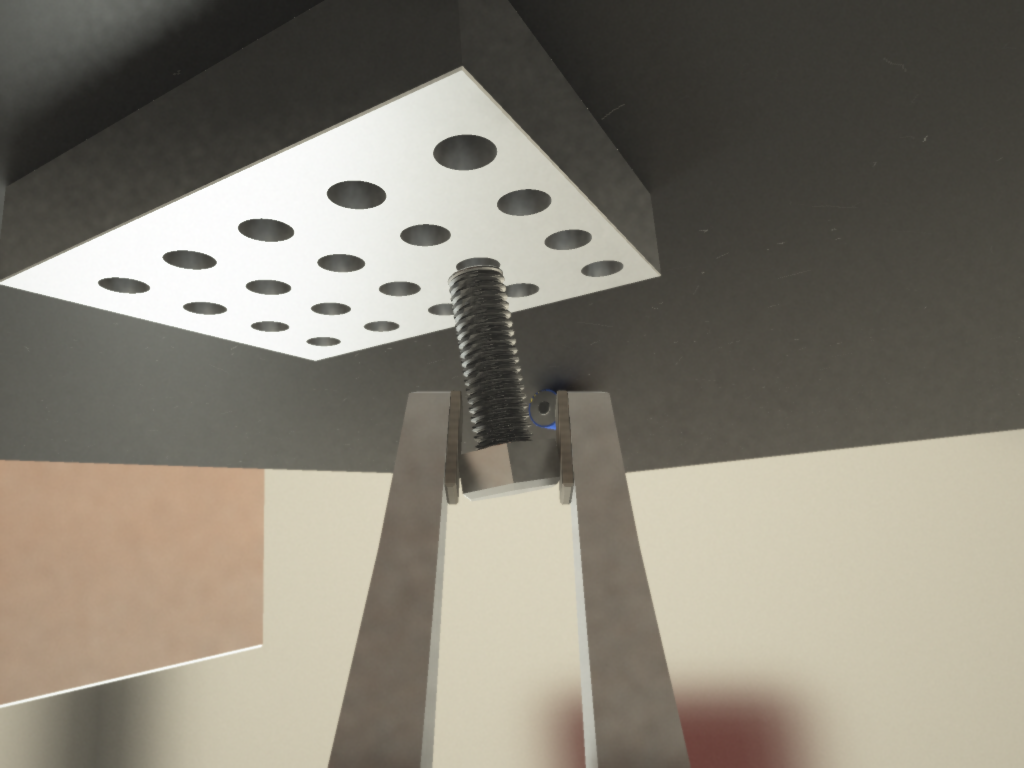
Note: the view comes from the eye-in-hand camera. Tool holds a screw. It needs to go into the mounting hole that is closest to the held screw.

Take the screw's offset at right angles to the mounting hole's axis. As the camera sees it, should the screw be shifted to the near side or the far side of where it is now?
the near side
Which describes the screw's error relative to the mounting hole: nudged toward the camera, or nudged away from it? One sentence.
It's nudged away from the camera.
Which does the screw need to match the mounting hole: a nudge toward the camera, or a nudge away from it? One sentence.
It needs a nudge toward the camera.
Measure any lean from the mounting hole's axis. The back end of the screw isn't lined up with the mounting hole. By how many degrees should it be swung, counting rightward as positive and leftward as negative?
-6°
